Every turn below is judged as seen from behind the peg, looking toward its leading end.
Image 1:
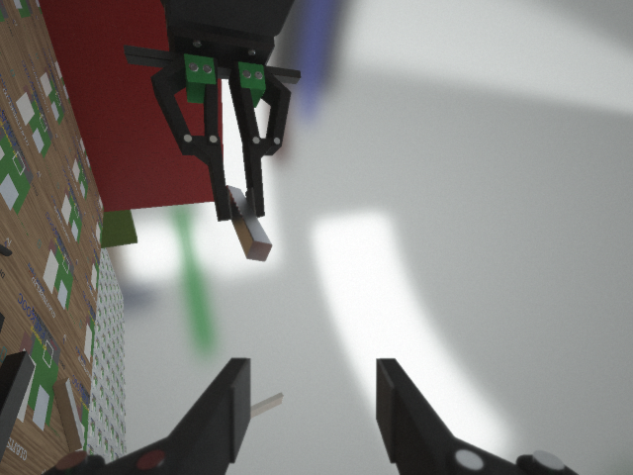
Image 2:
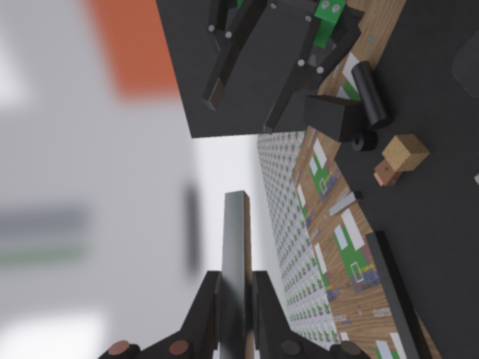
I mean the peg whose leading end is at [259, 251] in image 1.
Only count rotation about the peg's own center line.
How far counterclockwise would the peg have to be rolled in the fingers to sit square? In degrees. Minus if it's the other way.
-20.5

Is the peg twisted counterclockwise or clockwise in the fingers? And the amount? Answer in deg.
20.5 degrees counterclockwise
